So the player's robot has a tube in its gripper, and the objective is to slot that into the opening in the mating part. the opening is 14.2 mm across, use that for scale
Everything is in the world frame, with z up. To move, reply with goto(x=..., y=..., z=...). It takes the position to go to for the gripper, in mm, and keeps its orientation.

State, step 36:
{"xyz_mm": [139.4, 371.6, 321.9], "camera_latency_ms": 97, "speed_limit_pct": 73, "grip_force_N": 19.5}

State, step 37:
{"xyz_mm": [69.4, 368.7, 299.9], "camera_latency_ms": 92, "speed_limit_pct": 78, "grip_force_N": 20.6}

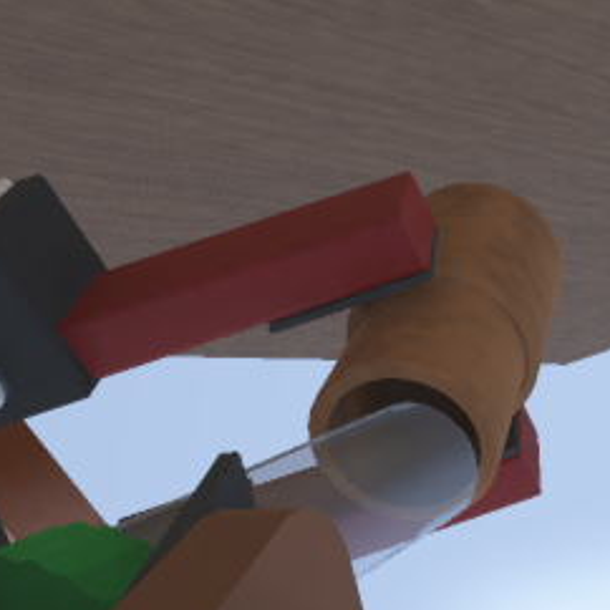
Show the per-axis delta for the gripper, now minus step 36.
[-70.0, -2.9, -22.0]
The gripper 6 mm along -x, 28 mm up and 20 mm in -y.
goto(x=63.4, y=348.7, z=327.9)
